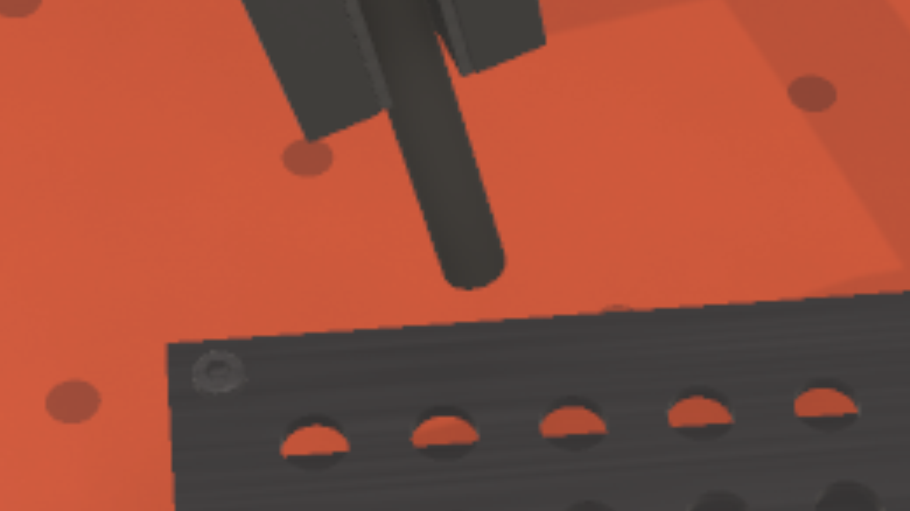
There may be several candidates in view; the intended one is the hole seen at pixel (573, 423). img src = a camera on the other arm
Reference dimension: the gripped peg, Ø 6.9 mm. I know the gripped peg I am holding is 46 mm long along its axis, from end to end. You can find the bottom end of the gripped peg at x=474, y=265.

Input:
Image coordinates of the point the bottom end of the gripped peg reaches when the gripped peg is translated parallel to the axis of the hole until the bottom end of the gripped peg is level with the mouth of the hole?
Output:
x=475, y=319

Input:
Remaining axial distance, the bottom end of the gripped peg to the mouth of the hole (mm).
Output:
9 mm

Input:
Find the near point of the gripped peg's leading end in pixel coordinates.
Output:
x=473, y=289

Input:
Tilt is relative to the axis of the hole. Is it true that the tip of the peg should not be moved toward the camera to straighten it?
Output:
Yes

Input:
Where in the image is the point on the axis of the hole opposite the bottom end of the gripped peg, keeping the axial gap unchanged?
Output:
x=576, y=370

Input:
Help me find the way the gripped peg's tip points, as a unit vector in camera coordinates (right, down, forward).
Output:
[0.17, 0.50, 0.85]

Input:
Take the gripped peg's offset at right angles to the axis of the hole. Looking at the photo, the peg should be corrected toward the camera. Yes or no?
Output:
Yes

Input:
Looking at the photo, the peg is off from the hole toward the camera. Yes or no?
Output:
No

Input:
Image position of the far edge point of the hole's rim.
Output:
x=573, y=395

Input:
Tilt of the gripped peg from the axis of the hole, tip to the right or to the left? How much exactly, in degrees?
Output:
13° right

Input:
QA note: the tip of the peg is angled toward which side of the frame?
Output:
Right

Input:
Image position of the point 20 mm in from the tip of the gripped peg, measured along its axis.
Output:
x=427, y=120
